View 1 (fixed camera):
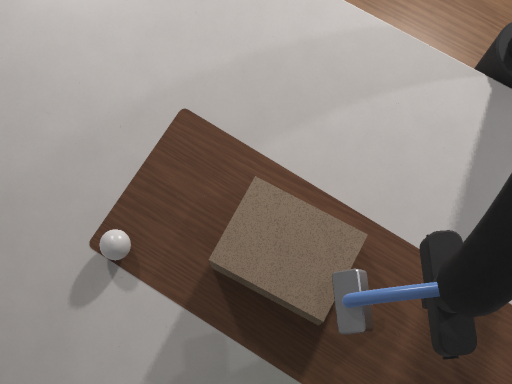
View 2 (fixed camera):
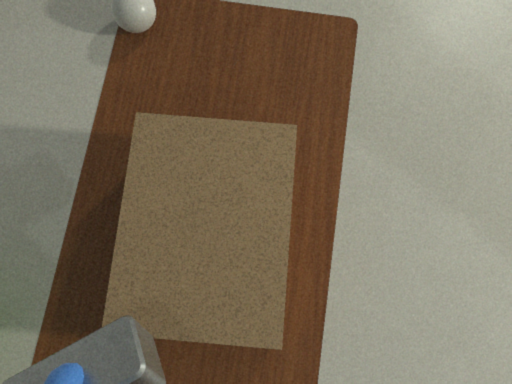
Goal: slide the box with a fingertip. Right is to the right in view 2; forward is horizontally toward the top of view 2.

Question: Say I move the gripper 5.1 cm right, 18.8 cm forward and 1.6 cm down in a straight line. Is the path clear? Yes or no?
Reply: No
